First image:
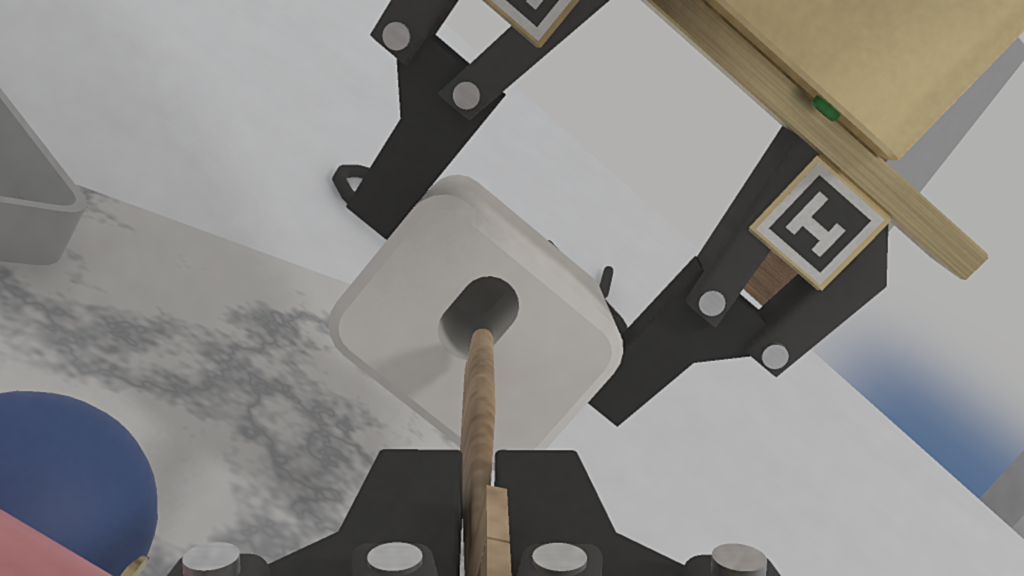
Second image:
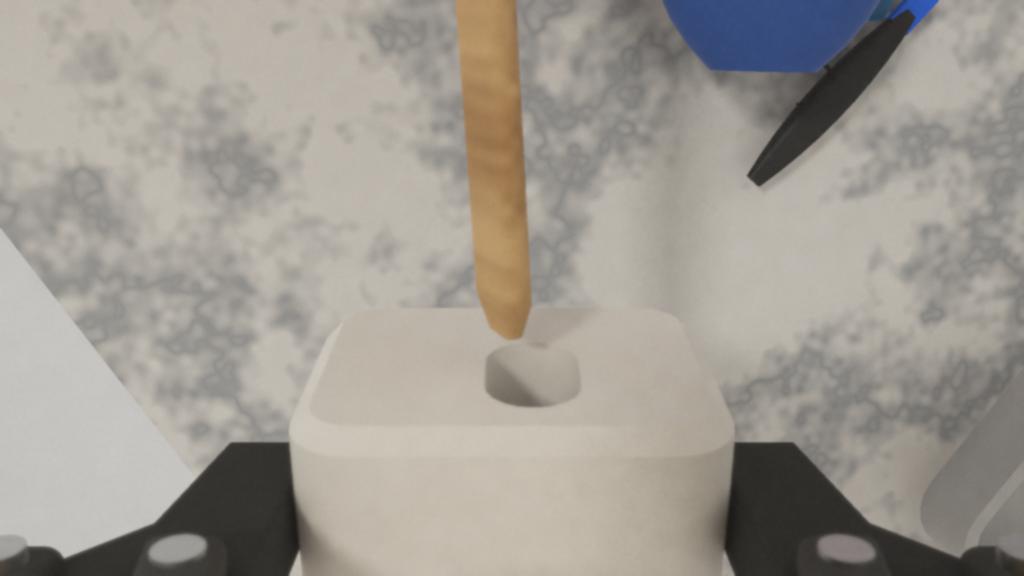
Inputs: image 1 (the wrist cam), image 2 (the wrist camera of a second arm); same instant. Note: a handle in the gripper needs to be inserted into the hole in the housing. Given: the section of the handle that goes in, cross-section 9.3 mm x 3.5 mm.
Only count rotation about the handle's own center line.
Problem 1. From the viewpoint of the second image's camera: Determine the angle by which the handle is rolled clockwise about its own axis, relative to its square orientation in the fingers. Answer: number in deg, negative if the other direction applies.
12
